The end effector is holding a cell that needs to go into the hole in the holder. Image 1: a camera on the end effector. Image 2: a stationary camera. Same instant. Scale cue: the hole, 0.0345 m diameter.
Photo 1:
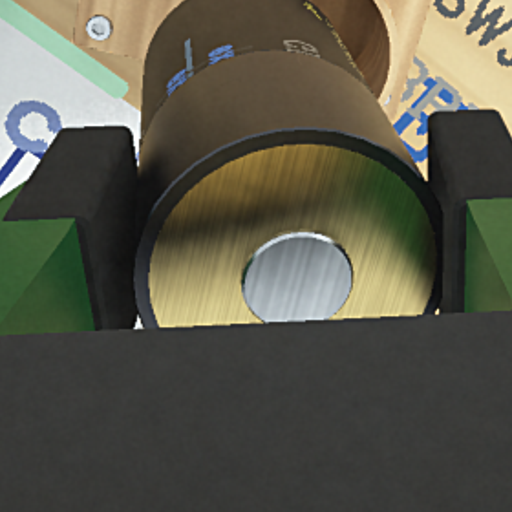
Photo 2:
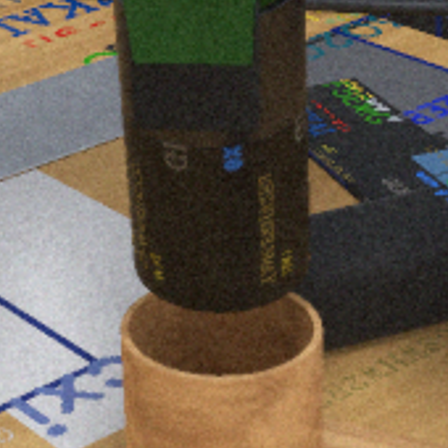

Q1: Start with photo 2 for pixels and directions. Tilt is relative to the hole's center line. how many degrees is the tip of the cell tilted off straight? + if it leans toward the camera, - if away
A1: -9°

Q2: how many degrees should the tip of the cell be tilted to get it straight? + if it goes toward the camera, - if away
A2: +9°

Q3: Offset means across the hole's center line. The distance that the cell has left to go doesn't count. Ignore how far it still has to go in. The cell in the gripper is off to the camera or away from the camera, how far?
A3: Away from the camera, 7 mm.

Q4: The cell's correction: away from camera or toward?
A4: Toward the camera.

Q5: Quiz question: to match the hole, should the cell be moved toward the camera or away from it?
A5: Toward it
